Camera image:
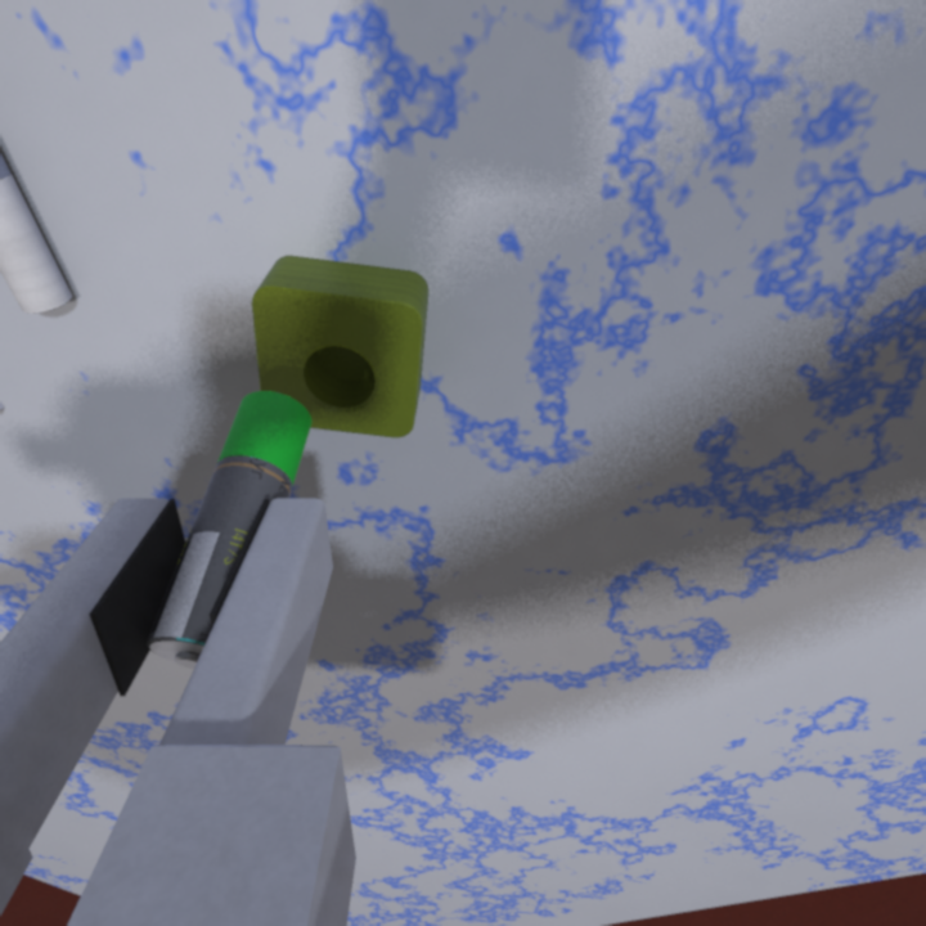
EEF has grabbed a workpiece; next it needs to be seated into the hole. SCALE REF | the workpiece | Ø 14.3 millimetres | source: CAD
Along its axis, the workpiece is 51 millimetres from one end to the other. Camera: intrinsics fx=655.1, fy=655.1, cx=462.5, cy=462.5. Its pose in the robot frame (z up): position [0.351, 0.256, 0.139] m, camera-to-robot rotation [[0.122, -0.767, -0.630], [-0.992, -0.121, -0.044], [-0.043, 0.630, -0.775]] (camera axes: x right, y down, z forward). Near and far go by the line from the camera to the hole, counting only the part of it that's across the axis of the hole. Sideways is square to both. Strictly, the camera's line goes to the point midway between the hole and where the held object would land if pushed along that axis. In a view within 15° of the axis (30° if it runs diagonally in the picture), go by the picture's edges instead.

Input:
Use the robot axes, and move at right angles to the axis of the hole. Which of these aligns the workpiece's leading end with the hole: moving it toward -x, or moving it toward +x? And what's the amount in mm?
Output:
0 mm

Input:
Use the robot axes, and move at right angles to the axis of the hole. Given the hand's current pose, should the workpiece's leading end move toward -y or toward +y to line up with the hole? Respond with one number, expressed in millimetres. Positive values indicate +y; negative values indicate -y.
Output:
-10

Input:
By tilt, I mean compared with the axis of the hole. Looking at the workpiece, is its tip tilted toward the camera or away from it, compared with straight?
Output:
toward

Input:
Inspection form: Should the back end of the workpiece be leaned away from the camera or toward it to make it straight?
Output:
The back end should be leaned 15.3° toward the camera.

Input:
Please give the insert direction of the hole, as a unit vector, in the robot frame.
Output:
[0.00, 0.00, -1.00]

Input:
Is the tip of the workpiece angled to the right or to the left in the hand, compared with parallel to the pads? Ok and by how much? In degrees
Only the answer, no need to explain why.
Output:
5.7 degrees right

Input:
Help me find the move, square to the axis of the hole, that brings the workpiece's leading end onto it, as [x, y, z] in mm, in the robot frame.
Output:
[-0.3, -9.5, 0.0]

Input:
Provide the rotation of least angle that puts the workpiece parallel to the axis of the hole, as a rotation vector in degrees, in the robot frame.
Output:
[2, 16, 0]

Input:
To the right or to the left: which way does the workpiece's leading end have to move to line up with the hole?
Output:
Right
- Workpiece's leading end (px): (276, 413)
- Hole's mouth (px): (338, 380)
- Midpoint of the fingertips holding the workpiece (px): (228, 536)
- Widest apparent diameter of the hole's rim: 74 px
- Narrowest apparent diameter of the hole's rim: 59 px
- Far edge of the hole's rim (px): (327, 406)
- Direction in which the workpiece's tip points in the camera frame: [0.10, -0.81, 0.58]
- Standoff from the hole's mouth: 15 mm
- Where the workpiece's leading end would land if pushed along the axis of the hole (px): (295, 373)
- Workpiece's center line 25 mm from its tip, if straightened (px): (238, 496)
